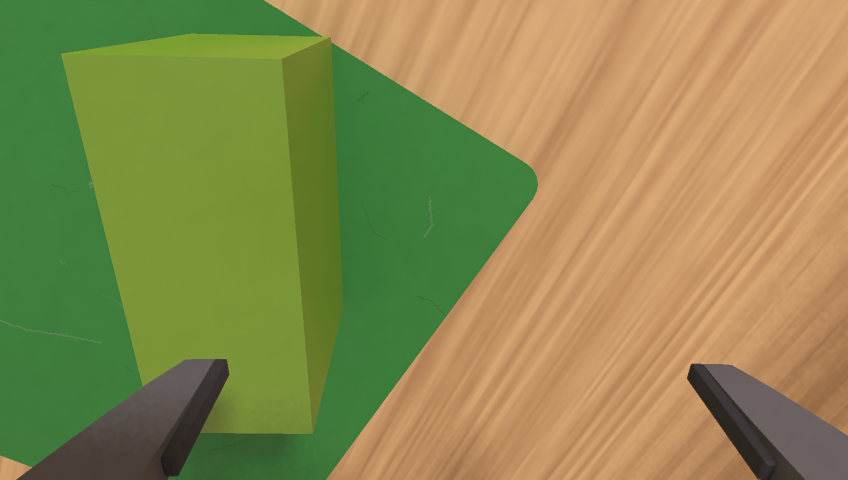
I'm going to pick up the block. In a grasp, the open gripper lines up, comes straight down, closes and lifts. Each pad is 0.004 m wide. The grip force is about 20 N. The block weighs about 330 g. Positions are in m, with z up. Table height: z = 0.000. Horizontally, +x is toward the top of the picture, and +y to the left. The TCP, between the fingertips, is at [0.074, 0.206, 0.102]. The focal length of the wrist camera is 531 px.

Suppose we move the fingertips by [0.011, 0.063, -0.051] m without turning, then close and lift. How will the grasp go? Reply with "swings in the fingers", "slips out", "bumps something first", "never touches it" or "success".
success

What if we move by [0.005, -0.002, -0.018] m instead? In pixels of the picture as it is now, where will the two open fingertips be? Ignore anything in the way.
[258, 300] and [666, 305]

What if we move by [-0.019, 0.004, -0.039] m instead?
[268, 334] and [601, 338]
